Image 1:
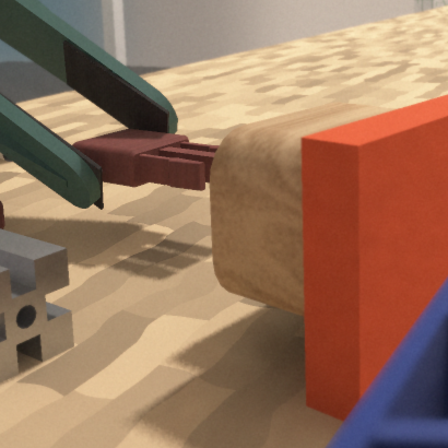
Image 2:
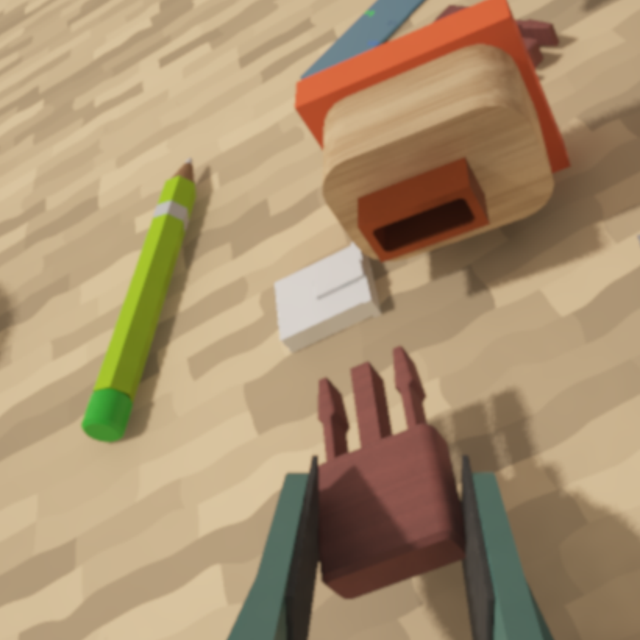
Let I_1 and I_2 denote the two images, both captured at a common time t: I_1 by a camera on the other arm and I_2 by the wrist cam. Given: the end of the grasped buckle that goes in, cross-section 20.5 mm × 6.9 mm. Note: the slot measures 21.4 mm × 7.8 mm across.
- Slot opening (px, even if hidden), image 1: x=269, y=181
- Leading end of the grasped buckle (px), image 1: x=222, y=169
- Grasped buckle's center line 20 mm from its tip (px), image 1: x=162, y=160
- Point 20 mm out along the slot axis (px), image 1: x=202, y=168
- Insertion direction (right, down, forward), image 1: [0.78, 0.10, -0.62]
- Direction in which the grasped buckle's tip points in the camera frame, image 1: [0.84, 0.08, -0.53]
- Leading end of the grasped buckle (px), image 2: x=366, y=372
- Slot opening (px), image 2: x=423, y=226
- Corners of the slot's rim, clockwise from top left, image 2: x=370, y=230, x=463, y=196, x=477, y=221, x=385, y=254
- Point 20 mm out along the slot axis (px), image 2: x=429, y=295
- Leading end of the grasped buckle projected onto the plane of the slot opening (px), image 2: x=365, y=266
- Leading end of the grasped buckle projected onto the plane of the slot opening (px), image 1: x=316, y=187
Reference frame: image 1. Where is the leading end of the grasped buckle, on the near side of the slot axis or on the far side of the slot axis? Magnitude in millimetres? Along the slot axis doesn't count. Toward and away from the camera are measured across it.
17.2 mm to the far side
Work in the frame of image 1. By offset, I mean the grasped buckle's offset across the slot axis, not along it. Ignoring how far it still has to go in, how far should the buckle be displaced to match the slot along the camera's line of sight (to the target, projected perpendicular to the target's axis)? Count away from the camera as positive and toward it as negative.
-17.2 mm
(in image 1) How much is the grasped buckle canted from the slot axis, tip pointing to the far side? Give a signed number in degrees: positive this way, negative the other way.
6
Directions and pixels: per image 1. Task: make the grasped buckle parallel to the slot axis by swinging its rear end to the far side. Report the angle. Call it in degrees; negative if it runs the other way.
6
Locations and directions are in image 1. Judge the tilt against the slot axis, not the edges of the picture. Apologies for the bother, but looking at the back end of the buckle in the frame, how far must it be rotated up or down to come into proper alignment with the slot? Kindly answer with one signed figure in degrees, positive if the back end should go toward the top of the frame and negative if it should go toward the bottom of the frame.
+2°
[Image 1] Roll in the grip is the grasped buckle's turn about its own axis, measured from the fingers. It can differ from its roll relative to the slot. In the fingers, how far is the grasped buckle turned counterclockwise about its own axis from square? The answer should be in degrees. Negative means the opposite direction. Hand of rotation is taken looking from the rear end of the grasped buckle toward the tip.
26
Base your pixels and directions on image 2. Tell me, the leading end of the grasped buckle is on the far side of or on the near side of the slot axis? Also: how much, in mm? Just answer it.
11.2 mm to the far side
